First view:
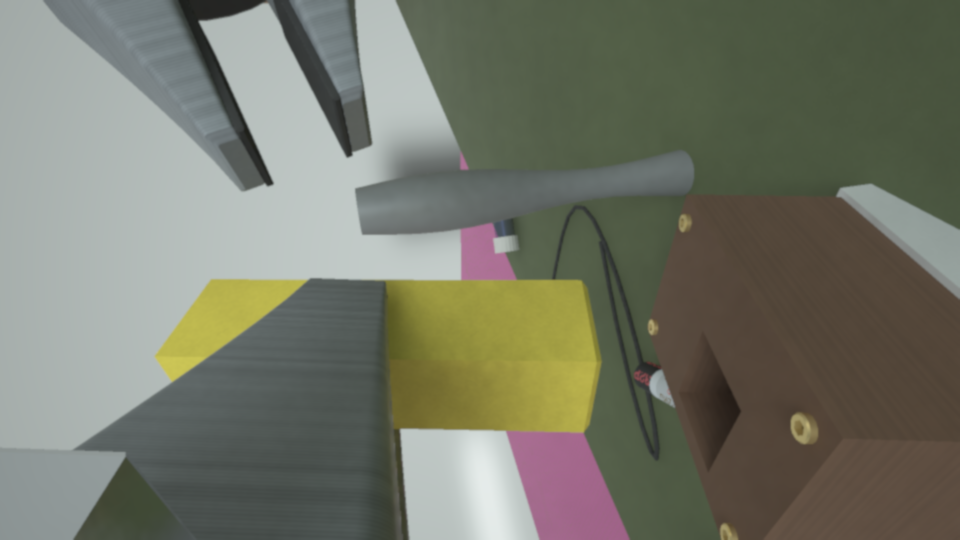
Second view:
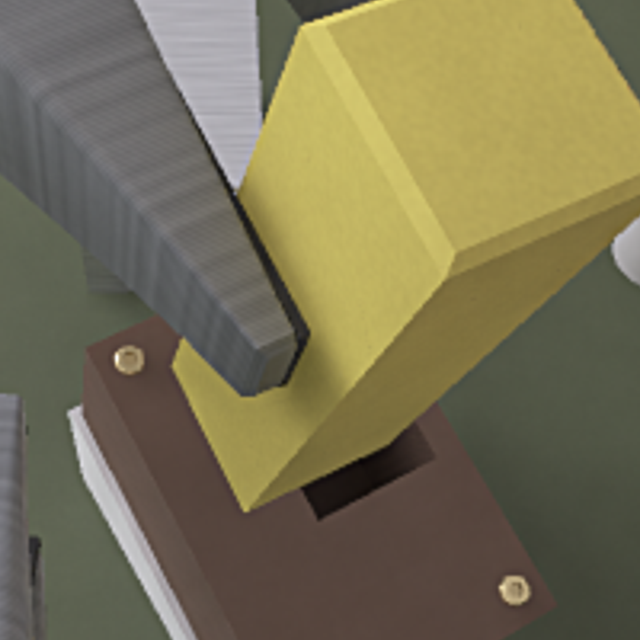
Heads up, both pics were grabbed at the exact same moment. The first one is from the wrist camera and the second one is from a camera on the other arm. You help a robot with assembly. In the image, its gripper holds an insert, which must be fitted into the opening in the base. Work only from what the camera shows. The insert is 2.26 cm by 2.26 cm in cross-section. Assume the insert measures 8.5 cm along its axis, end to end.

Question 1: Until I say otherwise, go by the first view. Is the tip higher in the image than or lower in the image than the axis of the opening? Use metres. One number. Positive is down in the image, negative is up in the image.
-0.0092
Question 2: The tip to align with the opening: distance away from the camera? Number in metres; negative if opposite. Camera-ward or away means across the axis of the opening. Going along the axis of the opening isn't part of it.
0.0147
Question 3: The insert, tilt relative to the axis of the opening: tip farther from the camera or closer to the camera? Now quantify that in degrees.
Closer, 1.9 deg
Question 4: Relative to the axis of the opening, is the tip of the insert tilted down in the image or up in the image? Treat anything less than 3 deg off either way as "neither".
neither
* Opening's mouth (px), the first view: (705, 400)
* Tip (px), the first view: (588, 355)
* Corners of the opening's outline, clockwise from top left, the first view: (702, 330), (741, 411), (708, 472), (678, 392)
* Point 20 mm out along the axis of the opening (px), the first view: (620, 398)
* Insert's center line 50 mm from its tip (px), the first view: (356, 352)
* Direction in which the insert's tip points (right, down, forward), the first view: [1.00, 0.00, -0.05]
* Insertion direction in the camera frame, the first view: [1.00, 0.02, -0.02]
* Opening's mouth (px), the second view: (343, 427)
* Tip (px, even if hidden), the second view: (277, 408)
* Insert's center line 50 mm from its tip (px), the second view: (375, 270)
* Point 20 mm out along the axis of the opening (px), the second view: (372, 392)
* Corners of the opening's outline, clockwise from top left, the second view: (250, 397), (367, 339), (437, 457), (318, 521)
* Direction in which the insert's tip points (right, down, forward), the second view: [-0.18, 0.35, 0.92]
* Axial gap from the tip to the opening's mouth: 0.0304 m
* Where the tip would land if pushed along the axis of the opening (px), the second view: (247, 460)
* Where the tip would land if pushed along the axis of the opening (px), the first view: (732, 358)
